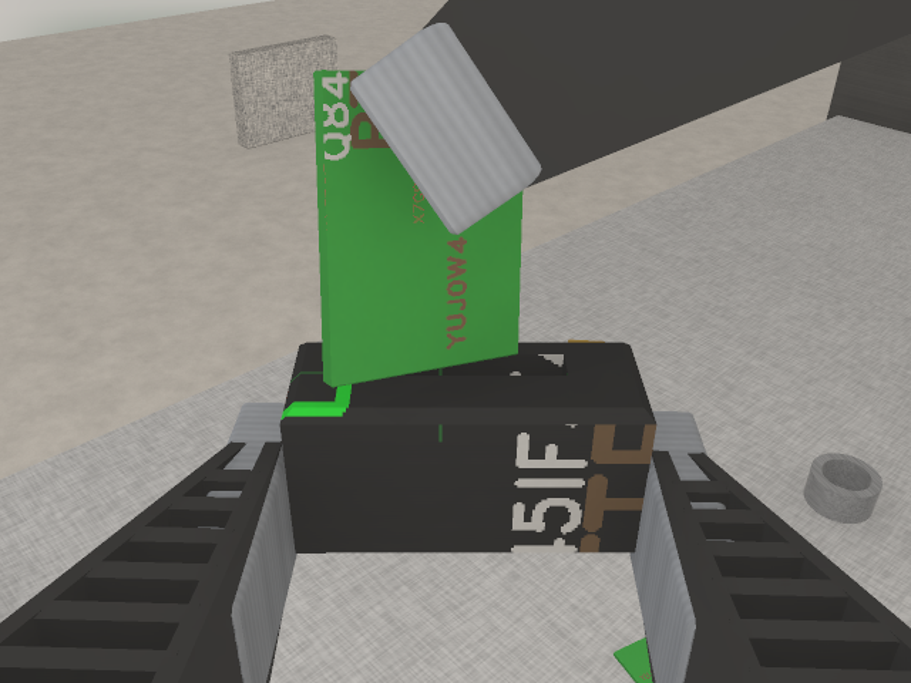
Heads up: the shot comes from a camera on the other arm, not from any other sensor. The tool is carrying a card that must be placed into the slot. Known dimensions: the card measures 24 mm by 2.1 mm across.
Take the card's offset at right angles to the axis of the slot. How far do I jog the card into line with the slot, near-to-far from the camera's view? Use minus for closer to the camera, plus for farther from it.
+4.2 mm
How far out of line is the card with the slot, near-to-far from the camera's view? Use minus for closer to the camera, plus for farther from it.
-4.2 mm
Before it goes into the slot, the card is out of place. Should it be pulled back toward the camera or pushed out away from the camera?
Pushed out
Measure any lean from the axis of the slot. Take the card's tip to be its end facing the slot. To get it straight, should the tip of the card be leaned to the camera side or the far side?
Lean it 17° to the far side.
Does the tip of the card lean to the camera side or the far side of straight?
It leans to the camera side, by 17°.
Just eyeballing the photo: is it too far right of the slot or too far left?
It's too far left.
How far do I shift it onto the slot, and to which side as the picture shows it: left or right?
3.3 mm to the right
